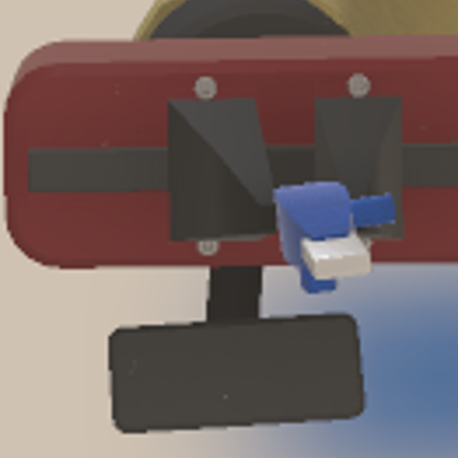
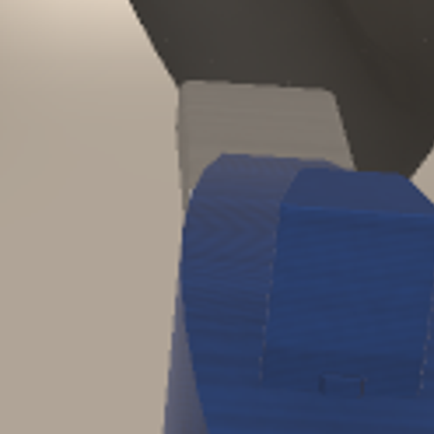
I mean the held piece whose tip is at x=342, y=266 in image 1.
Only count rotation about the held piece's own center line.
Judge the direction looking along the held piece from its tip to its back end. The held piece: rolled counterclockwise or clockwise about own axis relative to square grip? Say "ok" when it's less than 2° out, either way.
Counterclockwise
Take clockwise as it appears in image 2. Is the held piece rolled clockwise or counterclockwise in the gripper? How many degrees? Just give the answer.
Clockwise, 7°
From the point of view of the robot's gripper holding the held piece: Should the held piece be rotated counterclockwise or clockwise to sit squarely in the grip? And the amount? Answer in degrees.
Counterclockwise, 7°
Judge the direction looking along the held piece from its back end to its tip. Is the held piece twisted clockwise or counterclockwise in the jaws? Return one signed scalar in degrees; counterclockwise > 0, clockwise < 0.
-7
